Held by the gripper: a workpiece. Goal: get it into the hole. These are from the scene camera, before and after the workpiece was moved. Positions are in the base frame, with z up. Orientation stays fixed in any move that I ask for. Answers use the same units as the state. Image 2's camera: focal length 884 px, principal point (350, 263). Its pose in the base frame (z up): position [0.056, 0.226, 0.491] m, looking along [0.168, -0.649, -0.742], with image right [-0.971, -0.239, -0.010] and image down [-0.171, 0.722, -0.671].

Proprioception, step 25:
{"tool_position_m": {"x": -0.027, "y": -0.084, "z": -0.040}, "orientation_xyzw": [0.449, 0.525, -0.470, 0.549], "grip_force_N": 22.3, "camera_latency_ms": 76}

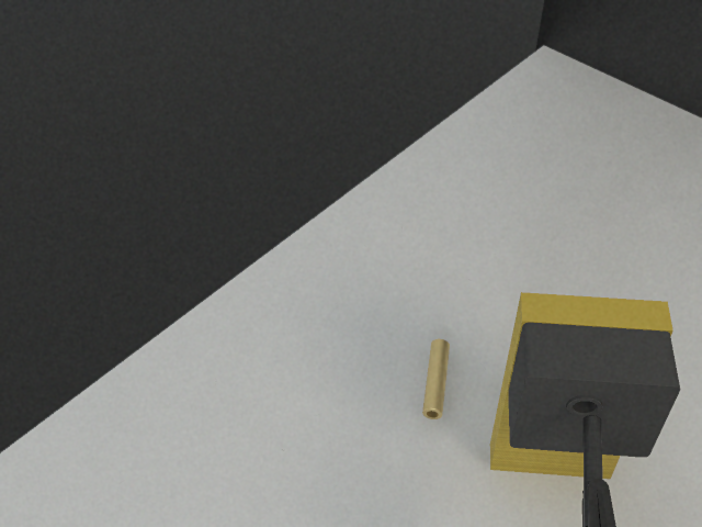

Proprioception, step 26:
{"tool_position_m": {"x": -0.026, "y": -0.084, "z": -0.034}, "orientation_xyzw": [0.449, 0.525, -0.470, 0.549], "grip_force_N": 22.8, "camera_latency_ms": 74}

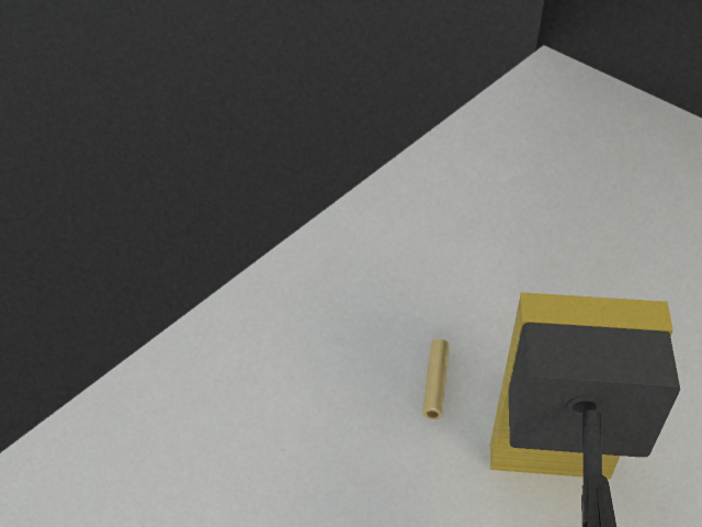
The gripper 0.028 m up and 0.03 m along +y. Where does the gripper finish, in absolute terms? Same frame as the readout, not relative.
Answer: {"x": -0.026, "y": -0.054, "z": -0.006}
